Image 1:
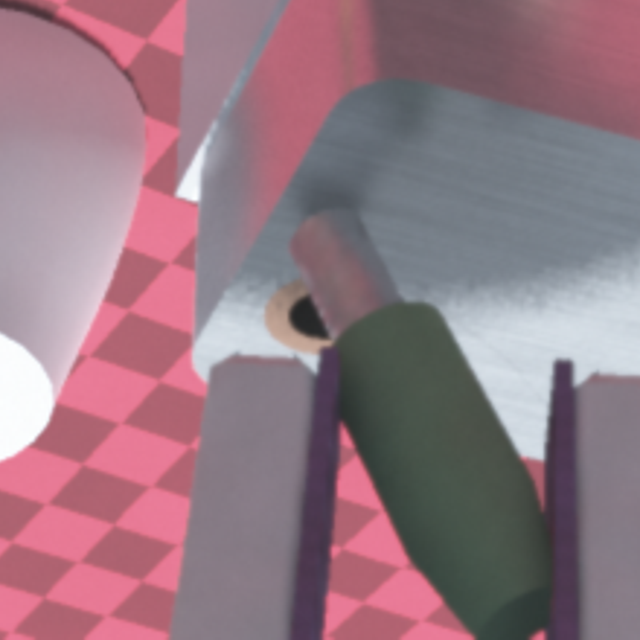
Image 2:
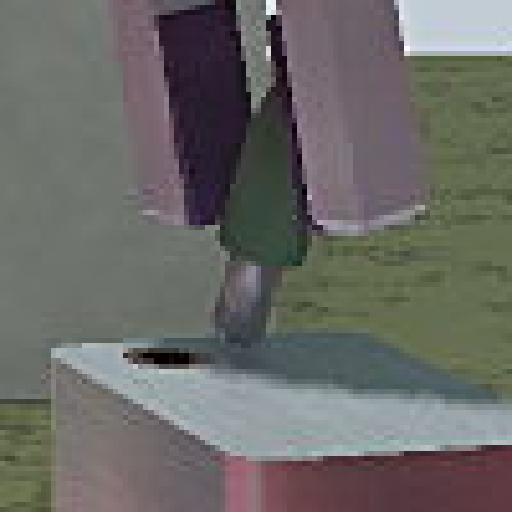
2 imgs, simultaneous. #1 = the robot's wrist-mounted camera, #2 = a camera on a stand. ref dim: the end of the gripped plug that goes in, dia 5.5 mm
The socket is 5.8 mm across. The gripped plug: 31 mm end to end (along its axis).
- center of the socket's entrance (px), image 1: [326, 314]
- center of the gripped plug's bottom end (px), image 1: [321, 227]
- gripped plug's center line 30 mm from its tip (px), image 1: [511, 598]
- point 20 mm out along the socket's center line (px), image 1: [334, 562]
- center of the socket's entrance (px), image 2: [167, 357]
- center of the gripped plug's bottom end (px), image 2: [235, 335]
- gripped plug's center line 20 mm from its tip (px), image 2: [282, 173]
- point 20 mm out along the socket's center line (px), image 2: [164, 171]
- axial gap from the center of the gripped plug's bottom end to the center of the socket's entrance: 0.8 mm
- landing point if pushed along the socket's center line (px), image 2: [235, 343]
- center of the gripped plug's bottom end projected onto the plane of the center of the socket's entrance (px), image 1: [320, 218]

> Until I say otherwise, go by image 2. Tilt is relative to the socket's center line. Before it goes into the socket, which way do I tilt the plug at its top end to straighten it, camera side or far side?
Far side

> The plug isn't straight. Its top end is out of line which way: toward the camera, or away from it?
toward

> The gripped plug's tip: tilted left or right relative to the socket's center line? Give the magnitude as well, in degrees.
left, 14 deg

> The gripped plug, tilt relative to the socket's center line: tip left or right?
left

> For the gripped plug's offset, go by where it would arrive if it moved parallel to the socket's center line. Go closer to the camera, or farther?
Closer.

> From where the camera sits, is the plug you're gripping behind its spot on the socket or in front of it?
Behind

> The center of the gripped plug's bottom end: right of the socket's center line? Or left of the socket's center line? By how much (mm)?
right, 7.0 mm

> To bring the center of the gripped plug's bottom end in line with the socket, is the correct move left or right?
left

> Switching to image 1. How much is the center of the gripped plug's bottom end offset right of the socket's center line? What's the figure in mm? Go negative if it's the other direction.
-0.2
